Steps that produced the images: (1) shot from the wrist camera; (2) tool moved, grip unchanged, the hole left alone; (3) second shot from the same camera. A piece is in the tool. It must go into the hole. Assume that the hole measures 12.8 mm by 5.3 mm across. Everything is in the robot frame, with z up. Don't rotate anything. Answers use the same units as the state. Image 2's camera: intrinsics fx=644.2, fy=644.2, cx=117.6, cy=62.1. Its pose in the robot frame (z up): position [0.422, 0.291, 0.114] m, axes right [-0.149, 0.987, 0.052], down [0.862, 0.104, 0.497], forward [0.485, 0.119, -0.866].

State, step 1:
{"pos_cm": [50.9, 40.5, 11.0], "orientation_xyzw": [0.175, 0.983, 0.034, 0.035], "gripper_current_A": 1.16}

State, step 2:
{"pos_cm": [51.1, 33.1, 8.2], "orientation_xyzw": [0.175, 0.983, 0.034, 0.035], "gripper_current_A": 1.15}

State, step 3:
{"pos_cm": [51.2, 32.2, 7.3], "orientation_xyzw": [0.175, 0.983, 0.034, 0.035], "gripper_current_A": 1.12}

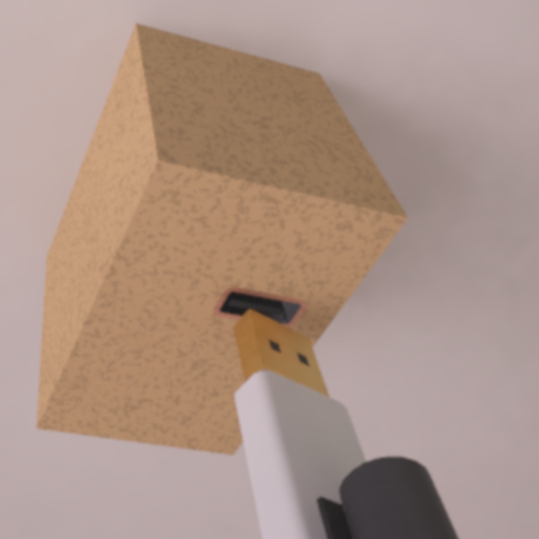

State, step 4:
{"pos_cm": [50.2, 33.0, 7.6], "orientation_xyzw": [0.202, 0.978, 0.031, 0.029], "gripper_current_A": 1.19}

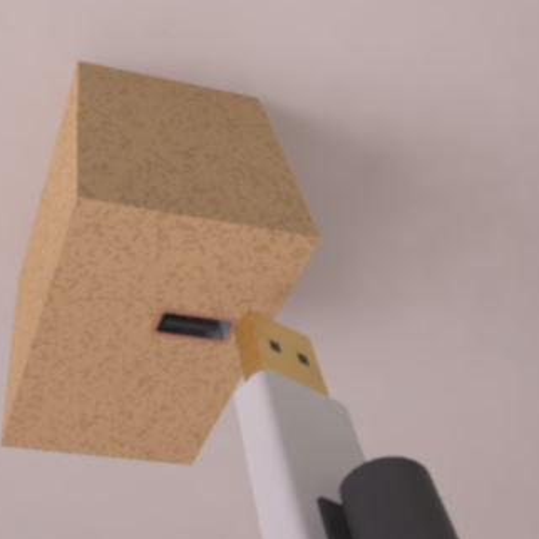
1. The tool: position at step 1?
[50.9, 40.5, 11.0]

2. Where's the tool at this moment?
[50.2, 33.0, 7.6]

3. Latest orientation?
[0.202, 0.978, 0.031, 0.029]

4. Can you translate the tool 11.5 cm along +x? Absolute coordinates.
[61.7, 33.0, 7.6]
